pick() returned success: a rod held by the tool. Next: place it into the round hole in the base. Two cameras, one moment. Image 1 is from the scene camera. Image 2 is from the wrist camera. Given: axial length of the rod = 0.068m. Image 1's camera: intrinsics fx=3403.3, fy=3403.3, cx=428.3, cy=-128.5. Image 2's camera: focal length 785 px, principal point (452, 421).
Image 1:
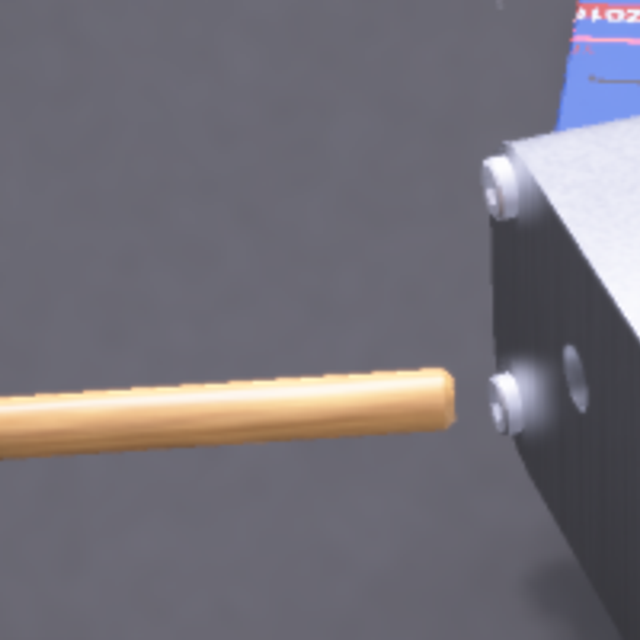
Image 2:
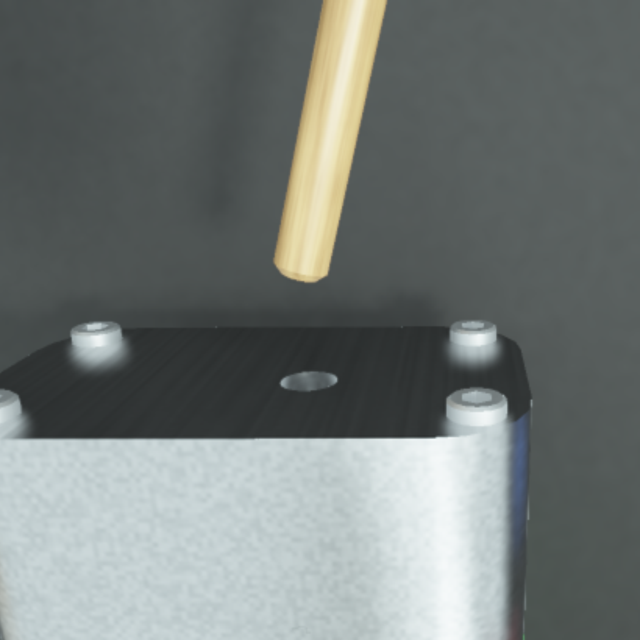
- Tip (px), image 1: (454, 398)
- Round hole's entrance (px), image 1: (575, 377)
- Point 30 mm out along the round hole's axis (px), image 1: (244, 451)
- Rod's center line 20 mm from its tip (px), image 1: (222, 414)
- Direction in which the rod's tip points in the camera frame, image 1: [1.00, -0.06, 0.01]
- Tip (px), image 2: (299, 275)
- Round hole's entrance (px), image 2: (309, 381)
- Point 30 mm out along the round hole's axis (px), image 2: (282, 64)
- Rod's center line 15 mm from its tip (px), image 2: (331, 117)
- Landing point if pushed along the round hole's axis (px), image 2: (308, 383)
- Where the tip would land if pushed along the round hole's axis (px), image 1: (575, 371)
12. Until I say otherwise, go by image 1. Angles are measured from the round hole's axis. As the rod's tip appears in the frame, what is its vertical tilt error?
Tip tilted down
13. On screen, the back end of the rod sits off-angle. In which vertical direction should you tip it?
Down
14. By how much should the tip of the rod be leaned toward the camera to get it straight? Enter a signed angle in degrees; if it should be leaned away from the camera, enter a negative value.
-13°
